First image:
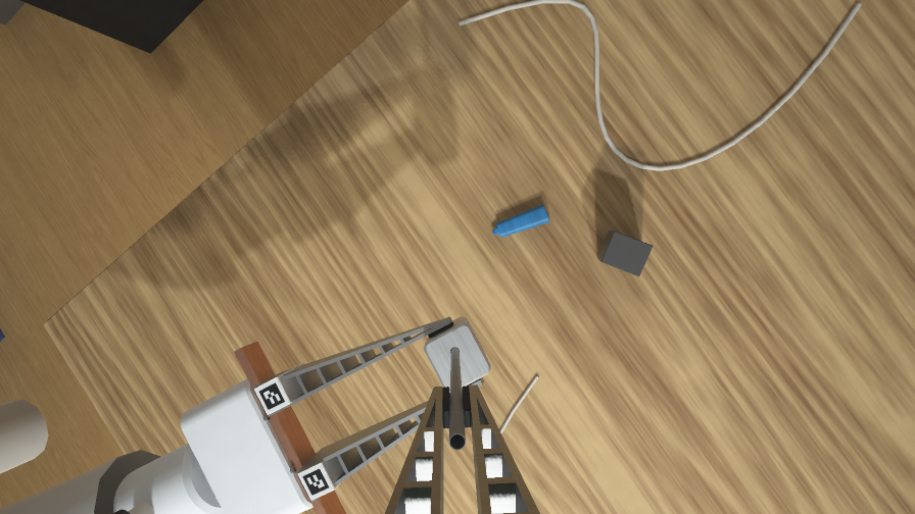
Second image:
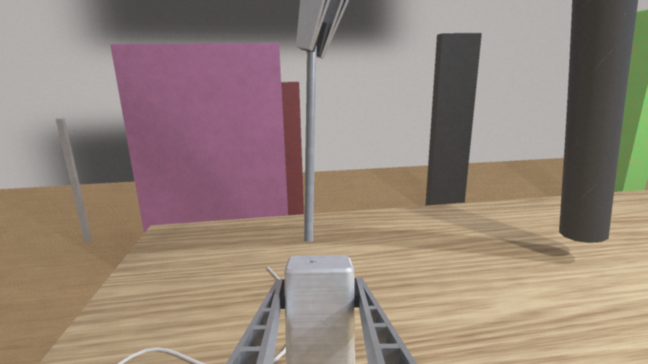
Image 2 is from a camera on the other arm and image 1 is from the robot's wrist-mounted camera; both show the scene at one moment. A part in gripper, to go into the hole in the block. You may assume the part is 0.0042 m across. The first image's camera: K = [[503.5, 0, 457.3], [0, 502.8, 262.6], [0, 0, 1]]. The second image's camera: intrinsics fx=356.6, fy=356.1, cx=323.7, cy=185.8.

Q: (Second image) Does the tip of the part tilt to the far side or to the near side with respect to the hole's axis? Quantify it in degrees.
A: 1.1 degrees to the far side
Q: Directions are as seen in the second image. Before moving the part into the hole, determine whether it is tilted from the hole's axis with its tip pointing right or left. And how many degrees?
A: 1.8 degrees left
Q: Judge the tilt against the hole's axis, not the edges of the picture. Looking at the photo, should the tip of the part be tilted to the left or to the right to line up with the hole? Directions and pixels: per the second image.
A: To the right.
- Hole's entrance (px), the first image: (454, 351)
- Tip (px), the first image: (455, 351)
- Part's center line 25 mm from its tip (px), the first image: (455, 361)
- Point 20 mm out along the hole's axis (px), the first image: (455, 357)
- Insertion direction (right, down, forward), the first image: [-0.01, 0.03, 1.00]
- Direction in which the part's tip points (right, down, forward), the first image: [-0.01, 0.00, 1.00]
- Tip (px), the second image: (308, 240)
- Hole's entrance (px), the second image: (311, 261)
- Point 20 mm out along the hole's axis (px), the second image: (310, 218)
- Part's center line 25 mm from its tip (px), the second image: (309, 187)
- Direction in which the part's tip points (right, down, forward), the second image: [-0.02, 1.00, 0.06]
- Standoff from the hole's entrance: 9.6 mm
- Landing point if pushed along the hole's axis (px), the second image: (308, 261)
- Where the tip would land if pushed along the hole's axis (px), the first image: (455, 349)
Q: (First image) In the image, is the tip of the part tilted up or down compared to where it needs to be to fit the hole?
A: up
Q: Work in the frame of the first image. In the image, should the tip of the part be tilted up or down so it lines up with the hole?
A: down
